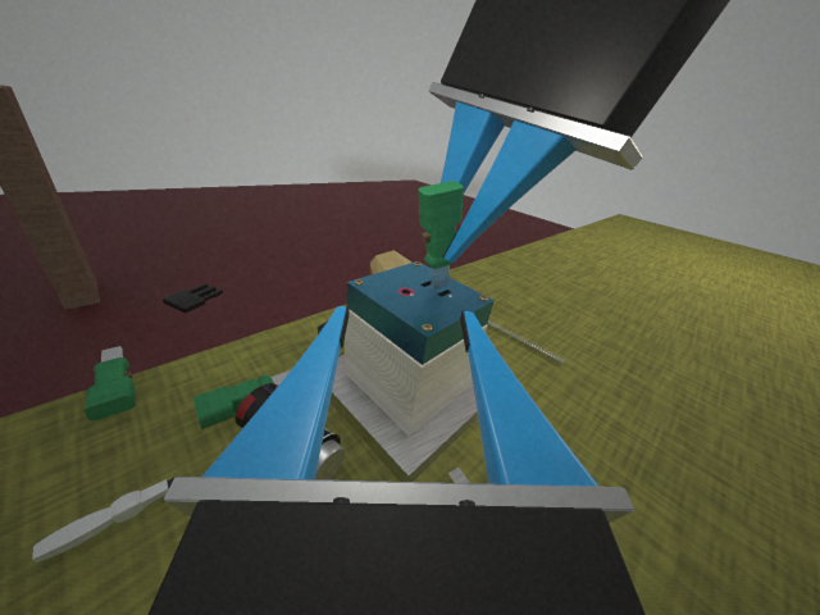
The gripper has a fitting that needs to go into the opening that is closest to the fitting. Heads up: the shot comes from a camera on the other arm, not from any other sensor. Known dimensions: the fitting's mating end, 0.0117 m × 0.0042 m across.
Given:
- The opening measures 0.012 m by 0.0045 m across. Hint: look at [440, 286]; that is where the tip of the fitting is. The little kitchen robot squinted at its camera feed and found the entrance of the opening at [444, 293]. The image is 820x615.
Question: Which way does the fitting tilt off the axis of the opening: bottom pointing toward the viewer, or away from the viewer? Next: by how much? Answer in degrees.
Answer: 12° away

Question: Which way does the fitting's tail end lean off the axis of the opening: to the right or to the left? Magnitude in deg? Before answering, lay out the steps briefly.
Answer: Bottom at [440, 286]
50 mm back along its center line: [440, 218]
If it were straight, that would be at [454, 213]
The difference has a component of 12.2 px to the left
At about 1.7 px/mm, that's 12.2 / 1.7 = 7.2 mm
Its tail end leans asin(7.2 / 50) = 8° that way, so its bottom points to the right
Answer: 8° left

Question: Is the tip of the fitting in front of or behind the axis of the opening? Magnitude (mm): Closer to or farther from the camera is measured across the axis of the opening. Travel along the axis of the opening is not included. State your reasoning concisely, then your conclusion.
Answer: Bottom at [440, 286], opening at [444, 293]
Gap along the axis ≈ 3.4 mm
Pushed straight in, it lands at [439, 290]
Its miss has a component of 1.7 px away from the viewer
Scale that way ≈ 0.68 px/mm
Offset = 1.7 / 0.68 = 2.5 mm
Answer: 2.5 mm behind
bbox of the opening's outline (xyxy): [436, 289, 452, 296]
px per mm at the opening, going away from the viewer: 0.7
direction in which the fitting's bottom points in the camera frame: [0.06, 0.77, 0.64]
